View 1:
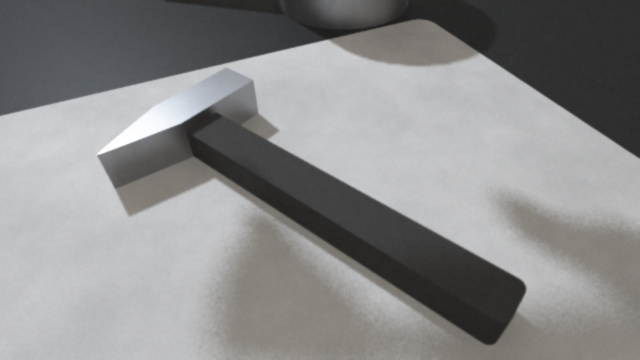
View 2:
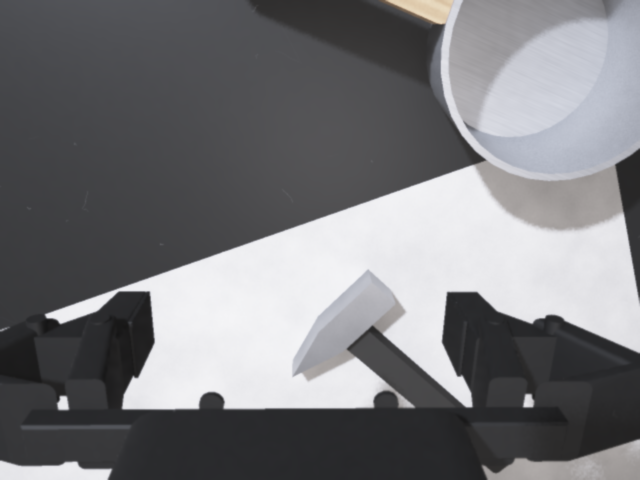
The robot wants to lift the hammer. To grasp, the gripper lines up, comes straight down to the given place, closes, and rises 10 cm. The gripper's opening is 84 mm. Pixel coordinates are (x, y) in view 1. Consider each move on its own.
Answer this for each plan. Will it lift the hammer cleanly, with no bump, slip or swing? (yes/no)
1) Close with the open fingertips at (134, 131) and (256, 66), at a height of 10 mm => no
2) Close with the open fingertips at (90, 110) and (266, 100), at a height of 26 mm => no
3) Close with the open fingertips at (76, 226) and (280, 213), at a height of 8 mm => no
